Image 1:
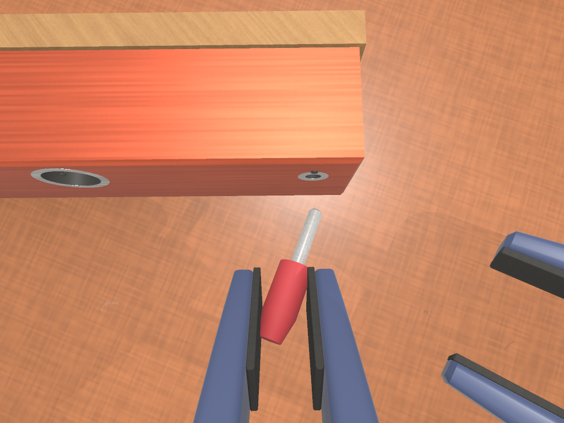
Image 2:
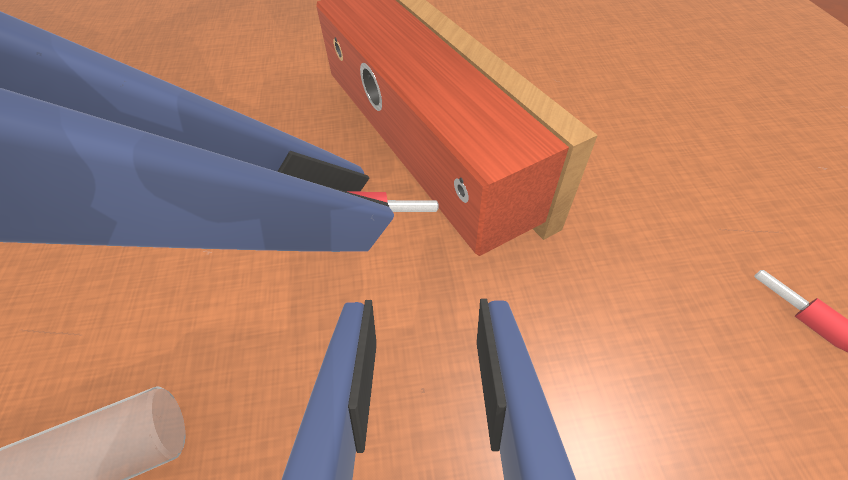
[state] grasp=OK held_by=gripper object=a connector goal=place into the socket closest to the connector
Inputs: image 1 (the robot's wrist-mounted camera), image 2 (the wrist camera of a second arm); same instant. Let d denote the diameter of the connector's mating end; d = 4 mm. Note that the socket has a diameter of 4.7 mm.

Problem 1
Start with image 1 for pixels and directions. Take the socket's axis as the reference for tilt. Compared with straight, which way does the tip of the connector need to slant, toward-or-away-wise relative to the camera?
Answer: Toward the camera
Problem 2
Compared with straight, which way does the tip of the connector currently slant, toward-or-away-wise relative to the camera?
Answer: Away from the camera
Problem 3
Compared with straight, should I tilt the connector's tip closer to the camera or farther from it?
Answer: Closer to the camera.
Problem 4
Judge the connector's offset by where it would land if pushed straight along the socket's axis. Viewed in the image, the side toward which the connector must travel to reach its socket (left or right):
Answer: Left
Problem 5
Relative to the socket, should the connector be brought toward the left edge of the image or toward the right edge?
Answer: It should be brought toward the left edge.
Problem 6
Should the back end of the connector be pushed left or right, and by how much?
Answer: Right, 19°
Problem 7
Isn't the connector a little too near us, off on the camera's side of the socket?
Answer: No
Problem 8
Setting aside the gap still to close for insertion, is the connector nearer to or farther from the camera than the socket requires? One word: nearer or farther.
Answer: farther
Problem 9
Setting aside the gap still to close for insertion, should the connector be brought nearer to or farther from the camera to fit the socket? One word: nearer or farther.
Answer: nearer
